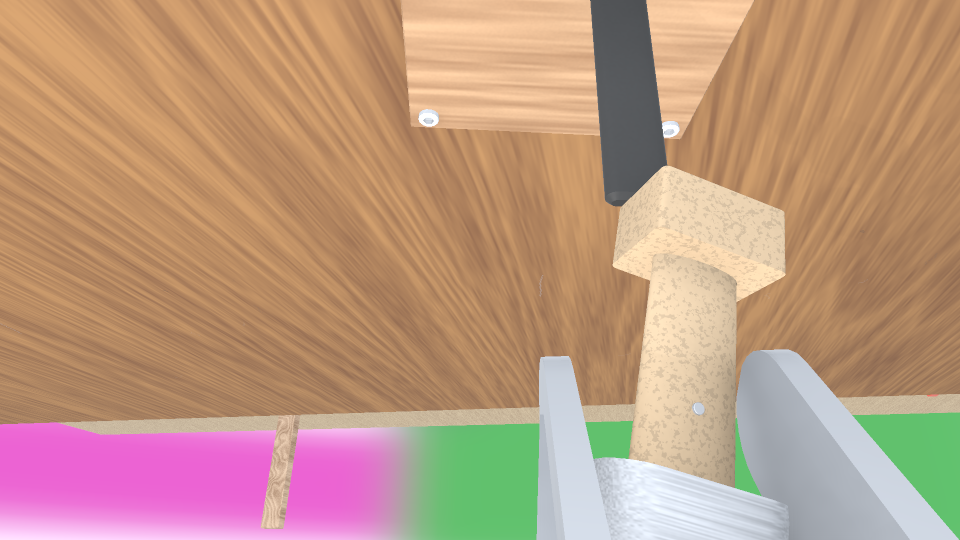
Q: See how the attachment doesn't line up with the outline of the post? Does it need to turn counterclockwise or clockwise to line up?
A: counterclockwise

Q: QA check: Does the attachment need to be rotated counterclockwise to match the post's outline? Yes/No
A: Yes

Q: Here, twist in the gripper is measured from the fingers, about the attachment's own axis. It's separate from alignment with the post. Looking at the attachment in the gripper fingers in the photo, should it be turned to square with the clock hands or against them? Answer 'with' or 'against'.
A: against

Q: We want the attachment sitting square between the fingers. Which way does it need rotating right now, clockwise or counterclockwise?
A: It needs rotating counterclockwise, by 20.1°.

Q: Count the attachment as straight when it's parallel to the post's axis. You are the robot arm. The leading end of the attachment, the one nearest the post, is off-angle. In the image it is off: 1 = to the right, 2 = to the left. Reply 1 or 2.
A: 1

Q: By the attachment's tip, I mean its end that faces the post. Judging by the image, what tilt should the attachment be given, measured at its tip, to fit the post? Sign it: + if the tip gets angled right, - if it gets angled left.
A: -9.6°

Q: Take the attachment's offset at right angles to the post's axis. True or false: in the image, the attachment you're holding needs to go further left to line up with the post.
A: True

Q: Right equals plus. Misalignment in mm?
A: 9.5 mm

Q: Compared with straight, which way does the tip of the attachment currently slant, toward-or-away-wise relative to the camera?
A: Away from the camera
